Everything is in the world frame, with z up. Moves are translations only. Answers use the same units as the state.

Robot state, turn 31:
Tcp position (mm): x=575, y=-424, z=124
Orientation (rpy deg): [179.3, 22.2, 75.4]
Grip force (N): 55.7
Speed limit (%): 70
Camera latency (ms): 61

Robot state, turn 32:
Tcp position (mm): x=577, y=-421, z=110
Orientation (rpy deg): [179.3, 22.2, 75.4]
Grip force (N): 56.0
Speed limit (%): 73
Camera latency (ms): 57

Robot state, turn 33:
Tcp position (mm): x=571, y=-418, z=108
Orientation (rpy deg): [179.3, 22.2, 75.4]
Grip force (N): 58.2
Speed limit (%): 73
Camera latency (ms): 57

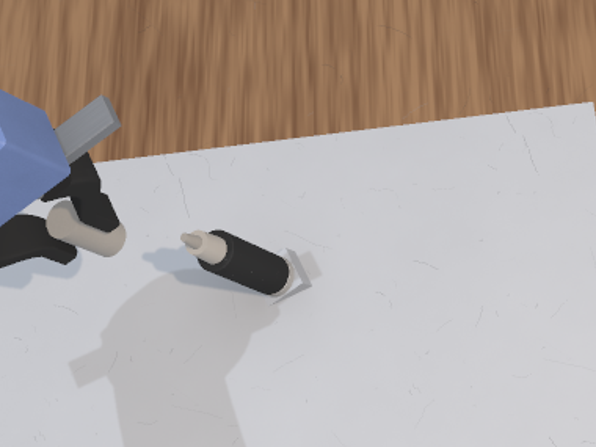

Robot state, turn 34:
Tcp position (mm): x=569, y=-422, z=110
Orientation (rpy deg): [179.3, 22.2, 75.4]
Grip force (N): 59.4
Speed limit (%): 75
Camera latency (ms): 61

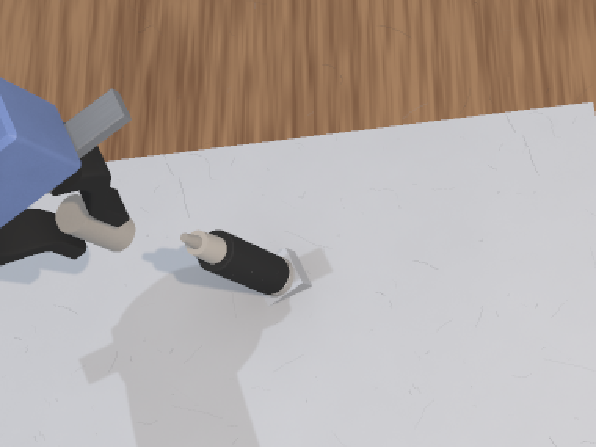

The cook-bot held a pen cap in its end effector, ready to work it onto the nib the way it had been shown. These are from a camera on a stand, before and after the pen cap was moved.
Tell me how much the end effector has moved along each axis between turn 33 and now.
x=-2, y=-4, z=2

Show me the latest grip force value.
59.4 N
